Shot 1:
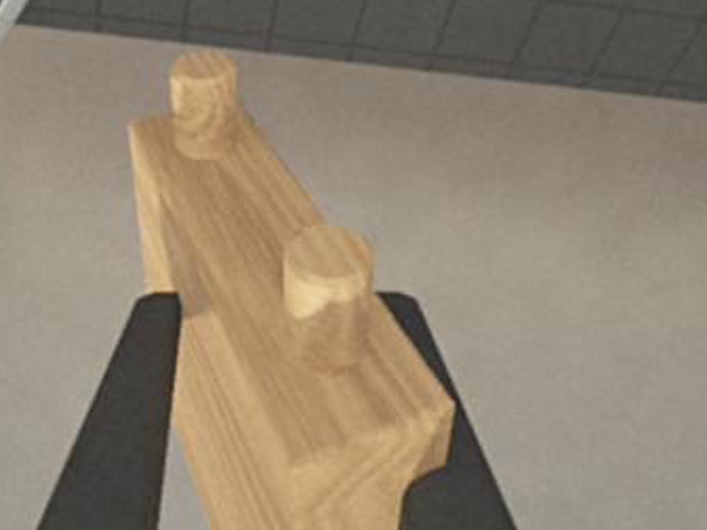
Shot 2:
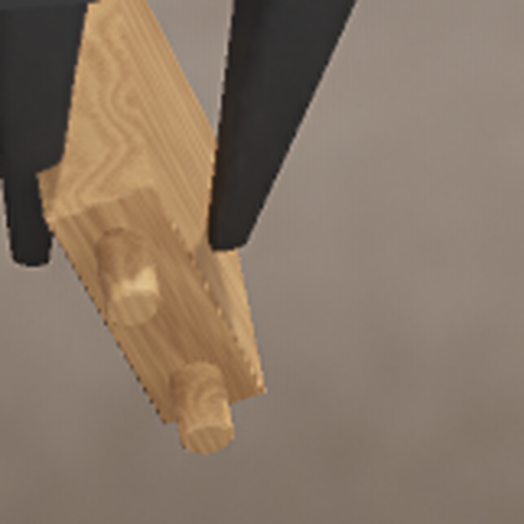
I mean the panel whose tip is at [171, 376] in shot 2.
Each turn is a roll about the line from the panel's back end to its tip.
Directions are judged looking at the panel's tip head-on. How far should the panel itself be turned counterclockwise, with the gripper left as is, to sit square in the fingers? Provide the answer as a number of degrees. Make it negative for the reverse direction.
-23
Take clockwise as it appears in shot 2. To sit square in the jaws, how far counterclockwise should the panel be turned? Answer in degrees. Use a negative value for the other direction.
-23
